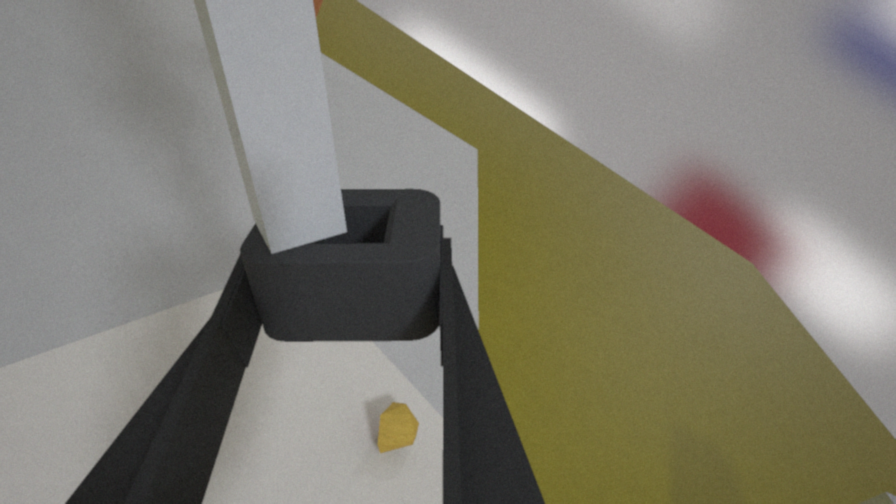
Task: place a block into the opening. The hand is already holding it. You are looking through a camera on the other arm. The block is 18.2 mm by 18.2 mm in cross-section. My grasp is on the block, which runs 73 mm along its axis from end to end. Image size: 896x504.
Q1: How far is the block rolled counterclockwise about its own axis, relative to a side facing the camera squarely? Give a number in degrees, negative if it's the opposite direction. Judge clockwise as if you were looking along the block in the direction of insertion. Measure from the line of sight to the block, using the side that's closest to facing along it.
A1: 11
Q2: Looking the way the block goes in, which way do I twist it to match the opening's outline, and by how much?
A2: Clockwise, 31°
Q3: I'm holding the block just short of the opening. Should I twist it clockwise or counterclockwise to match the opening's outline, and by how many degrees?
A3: Clockwise, 31 degrees.
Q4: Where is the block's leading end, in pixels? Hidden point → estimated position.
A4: [299, 226]
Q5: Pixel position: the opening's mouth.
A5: [348, 218]
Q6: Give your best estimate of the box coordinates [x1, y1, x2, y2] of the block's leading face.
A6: [253, 202, 346, 254]
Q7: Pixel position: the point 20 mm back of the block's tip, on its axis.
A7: [283, 150]
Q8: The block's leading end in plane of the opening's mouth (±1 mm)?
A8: Yes
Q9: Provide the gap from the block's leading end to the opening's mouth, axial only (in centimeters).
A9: 0.0
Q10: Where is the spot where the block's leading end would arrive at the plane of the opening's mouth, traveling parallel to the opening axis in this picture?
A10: [299, 226]
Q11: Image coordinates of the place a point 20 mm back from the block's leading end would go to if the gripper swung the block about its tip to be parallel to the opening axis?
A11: [283, 150]
